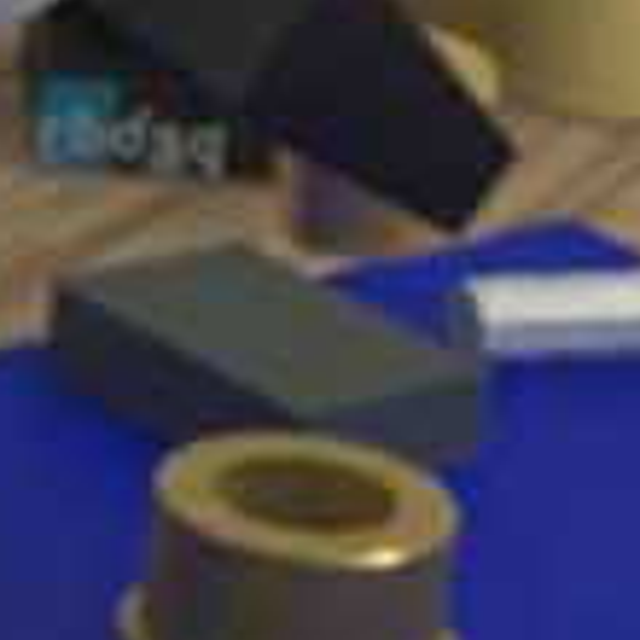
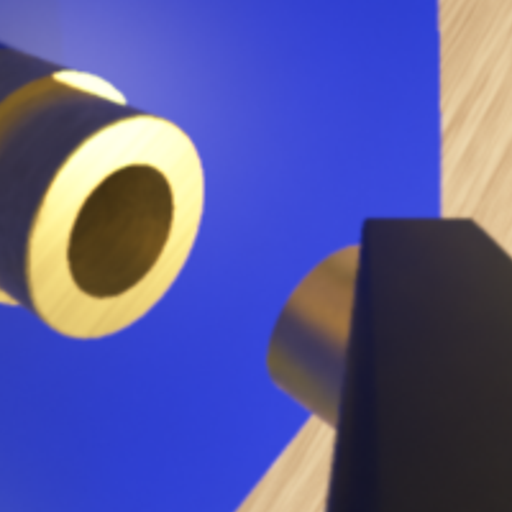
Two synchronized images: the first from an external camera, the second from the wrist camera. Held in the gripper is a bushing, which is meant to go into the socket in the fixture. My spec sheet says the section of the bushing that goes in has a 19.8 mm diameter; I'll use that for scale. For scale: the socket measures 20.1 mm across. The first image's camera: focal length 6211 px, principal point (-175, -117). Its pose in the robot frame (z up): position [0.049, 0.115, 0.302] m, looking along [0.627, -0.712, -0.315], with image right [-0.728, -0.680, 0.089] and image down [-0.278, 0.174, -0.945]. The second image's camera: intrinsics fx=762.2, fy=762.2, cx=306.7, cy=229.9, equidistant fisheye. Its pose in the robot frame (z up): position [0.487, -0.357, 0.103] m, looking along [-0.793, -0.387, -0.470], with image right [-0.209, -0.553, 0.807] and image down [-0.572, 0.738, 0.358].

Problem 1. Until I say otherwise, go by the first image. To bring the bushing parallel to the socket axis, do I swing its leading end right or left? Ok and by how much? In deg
7° left
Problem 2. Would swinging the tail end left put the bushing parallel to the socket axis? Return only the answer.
no
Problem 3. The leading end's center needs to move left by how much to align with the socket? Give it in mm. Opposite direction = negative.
3.2
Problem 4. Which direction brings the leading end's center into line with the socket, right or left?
left
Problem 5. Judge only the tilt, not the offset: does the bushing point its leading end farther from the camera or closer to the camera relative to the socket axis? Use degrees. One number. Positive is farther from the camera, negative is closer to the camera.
5
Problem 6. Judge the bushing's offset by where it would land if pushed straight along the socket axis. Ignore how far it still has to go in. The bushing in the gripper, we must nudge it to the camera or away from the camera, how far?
To the camera, 1.1 mm.
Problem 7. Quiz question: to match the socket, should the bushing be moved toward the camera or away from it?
Toward it
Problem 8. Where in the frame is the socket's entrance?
(306, 494)
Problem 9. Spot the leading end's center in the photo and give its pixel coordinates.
(370, 219)
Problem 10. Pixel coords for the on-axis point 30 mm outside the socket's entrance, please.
(338, 235)
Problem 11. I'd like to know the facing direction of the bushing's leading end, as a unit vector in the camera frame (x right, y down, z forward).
[0.05, 0.92, 0.38]
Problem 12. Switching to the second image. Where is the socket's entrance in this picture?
(123, 232)
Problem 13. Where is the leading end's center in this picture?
(327, 319)
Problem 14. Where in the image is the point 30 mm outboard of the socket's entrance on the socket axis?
(299, 324)
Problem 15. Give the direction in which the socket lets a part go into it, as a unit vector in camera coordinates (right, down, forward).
[-0.81, -0.36, 0.47]
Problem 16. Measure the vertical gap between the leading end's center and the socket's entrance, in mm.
31.7
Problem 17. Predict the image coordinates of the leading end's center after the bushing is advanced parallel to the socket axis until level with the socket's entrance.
(141, 225)
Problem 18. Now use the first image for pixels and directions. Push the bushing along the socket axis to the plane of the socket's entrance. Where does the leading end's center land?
(336, 494)
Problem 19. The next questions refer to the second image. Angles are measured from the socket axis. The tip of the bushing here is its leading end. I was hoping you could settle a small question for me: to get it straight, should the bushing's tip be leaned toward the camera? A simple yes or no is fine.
Yes
